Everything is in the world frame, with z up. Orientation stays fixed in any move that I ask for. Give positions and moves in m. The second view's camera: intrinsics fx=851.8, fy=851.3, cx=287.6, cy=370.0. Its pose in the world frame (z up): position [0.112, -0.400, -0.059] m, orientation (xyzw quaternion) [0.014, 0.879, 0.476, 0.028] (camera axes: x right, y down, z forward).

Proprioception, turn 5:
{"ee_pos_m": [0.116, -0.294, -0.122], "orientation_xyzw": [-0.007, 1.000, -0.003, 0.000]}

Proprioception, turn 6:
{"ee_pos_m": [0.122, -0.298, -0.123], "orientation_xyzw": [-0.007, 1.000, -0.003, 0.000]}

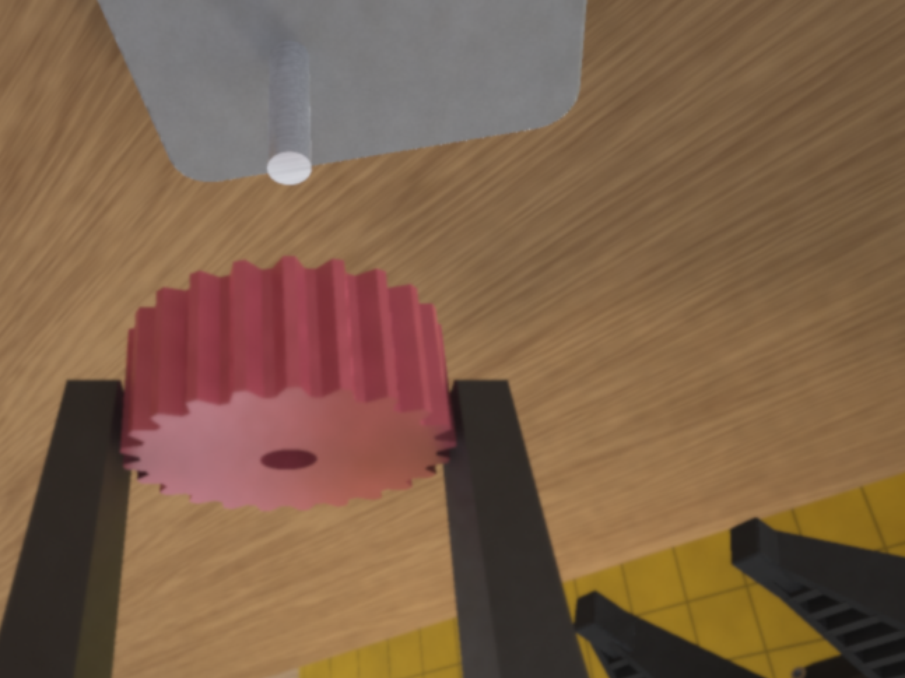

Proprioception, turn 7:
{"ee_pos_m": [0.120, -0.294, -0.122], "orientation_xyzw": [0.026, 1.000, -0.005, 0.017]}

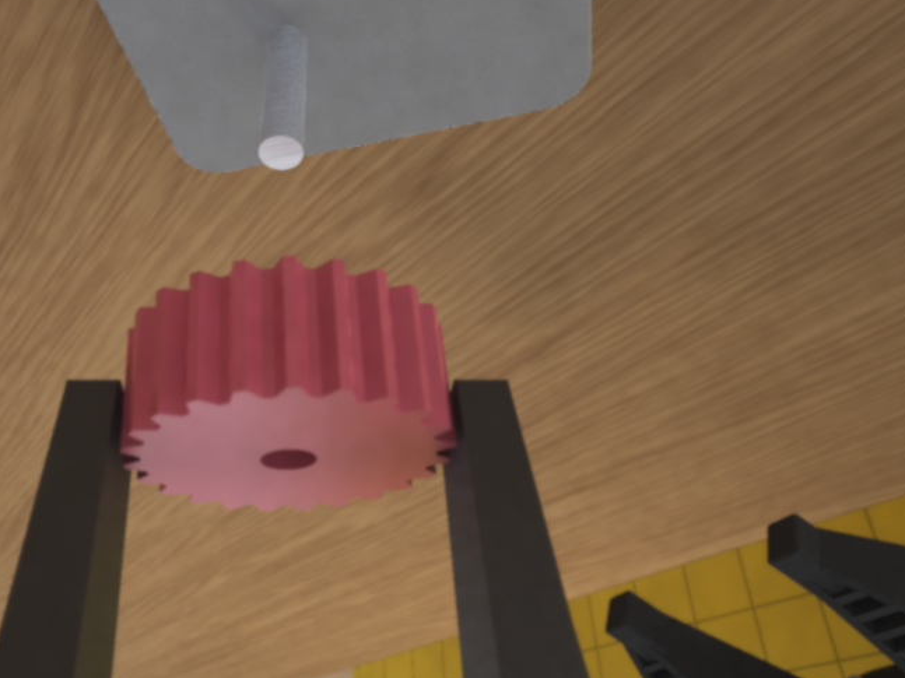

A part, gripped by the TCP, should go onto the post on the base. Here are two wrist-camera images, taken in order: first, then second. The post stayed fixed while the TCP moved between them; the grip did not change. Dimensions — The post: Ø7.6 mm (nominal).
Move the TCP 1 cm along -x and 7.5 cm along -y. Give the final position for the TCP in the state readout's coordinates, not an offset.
[0.110, -0.369, -0.122]
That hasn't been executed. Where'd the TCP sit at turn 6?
[0.122, -0.298, -0.123]
